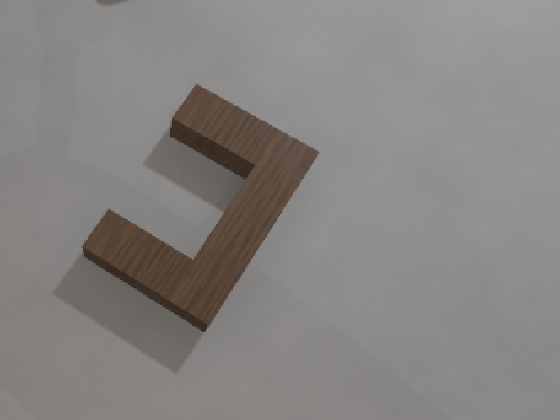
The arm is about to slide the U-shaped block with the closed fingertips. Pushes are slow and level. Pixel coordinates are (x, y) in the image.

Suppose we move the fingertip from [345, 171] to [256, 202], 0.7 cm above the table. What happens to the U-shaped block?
It slides, and turns counterclockwise by about 15° (seen from above).
